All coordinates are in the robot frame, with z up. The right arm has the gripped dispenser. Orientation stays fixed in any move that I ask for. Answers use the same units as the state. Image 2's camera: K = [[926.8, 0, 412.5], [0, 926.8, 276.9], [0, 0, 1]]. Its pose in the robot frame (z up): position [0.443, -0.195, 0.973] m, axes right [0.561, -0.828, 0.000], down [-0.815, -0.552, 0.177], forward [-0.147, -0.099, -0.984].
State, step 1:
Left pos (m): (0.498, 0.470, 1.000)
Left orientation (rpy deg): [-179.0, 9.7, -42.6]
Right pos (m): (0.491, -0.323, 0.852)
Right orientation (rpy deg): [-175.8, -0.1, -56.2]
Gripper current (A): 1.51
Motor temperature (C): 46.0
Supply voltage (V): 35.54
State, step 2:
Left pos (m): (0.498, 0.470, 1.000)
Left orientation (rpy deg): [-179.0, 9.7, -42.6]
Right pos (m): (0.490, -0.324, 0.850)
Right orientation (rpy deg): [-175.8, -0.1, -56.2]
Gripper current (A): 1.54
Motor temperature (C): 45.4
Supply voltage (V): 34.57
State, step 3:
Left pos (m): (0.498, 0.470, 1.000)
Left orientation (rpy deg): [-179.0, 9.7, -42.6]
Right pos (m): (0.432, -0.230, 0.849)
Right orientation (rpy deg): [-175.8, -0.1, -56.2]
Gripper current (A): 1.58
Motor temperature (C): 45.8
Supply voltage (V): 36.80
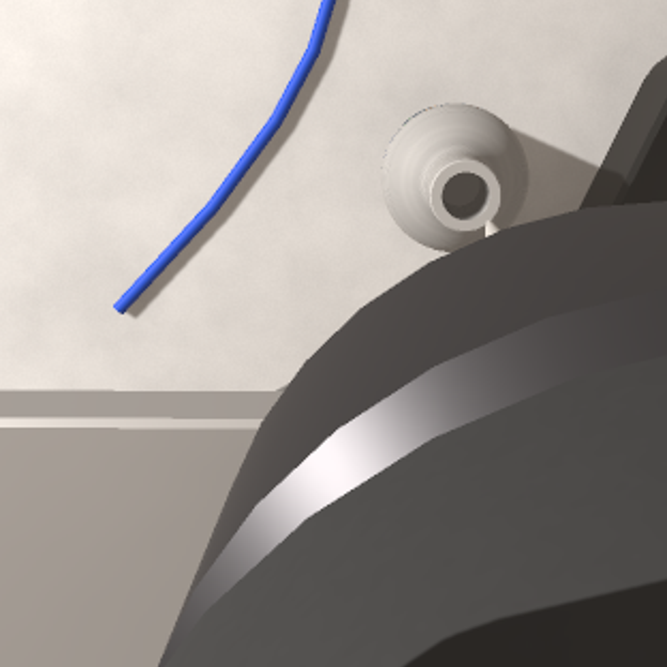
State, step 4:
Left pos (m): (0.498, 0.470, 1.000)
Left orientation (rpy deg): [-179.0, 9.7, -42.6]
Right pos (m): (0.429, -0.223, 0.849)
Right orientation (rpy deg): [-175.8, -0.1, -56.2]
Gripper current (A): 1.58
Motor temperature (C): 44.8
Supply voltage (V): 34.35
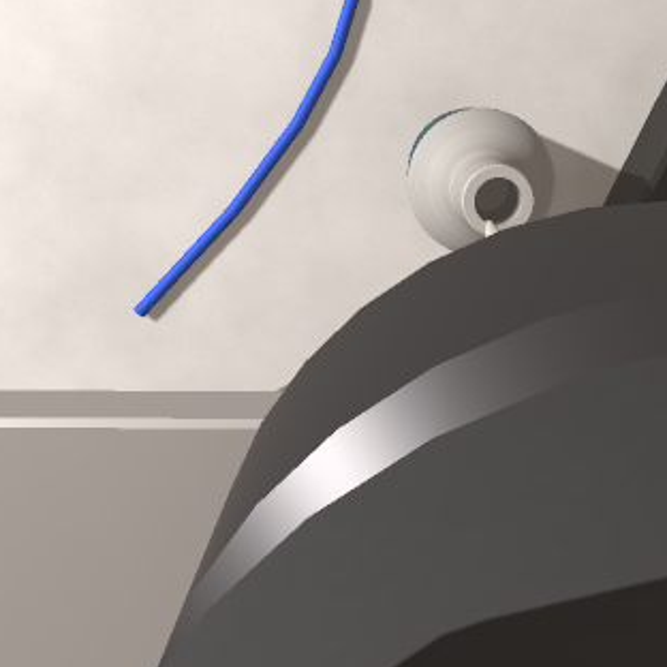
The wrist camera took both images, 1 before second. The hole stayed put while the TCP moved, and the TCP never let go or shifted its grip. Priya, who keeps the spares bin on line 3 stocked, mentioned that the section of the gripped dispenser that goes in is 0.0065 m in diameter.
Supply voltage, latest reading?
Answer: 34.35 V

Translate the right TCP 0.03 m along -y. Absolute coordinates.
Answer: (0.429, -0.253, 0.849)
